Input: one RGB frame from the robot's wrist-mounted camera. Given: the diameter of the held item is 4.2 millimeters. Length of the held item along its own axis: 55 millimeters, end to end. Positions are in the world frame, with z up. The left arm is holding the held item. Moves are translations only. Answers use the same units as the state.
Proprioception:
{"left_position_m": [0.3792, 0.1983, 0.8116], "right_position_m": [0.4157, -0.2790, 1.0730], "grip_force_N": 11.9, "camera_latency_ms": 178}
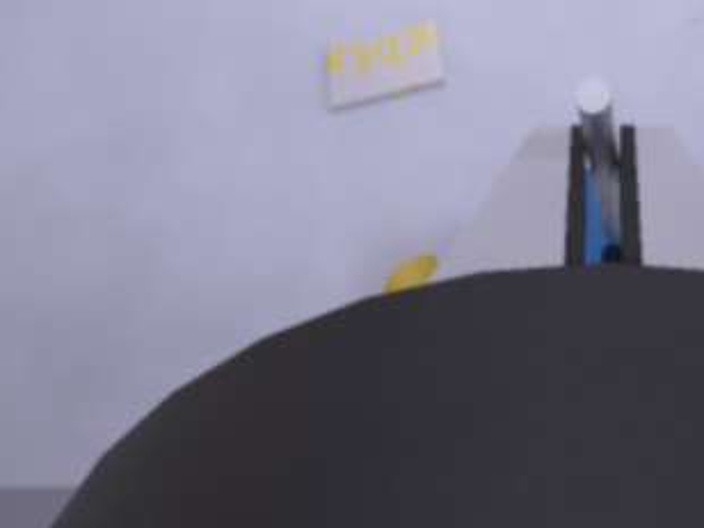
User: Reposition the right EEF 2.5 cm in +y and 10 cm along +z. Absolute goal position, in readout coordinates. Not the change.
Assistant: [0.4157, -0.2540, 1.1730]
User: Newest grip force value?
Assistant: 11.9 N
